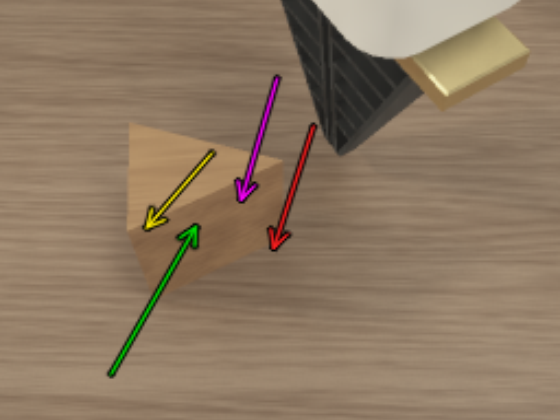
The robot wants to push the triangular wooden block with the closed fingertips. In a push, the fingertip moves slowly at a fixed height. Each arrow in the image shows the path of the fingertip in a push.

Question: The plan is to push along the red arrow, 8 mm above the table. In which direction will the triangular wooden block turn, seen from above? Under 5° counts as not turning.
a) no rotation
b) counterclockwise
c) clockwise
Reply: c
